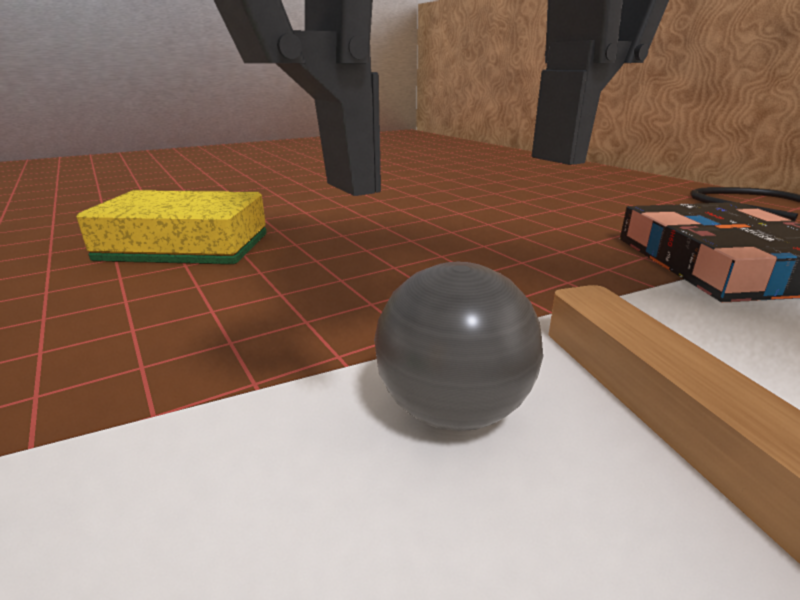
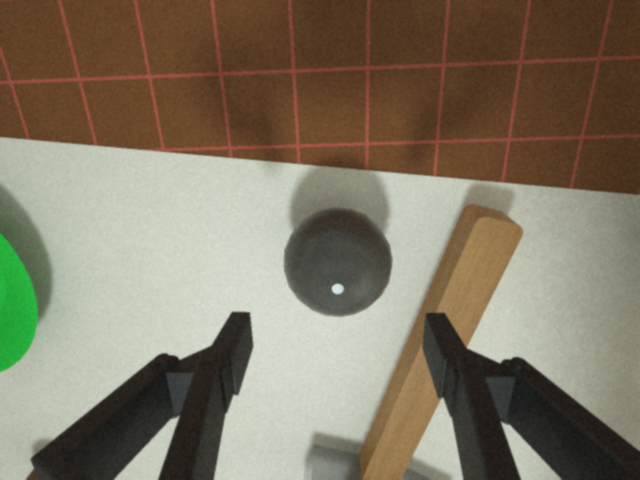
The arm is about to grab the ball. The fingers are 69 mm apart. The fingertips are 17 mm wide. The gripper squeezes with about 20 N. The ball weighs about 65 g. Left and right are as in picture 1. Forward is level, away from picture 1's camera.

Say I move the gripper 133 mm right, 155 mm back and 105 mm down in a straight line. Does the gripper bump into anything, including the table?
Yes.
